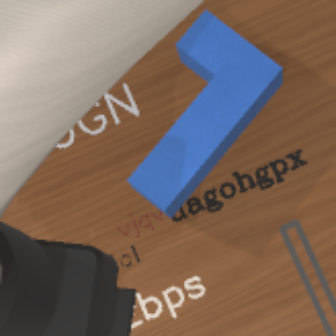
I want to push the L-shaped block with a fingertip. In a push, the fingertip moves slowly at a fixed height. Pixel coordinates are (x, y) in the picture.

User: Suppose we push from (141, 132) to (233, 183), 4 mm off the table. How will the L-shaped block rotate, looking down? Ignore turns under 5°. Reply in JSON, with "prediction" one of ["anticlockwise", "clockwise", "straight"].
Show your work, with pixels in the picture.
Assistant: In the picture, it goes mostly right.
The center of mass is at (208, 112). Projected to the push's height, it's at (210, 117).
The push's line passes below the center of mass.
Pushing right, below the center of mass, turns it counterclockwise.
Answer: {"prediction": "anticlockwise"}
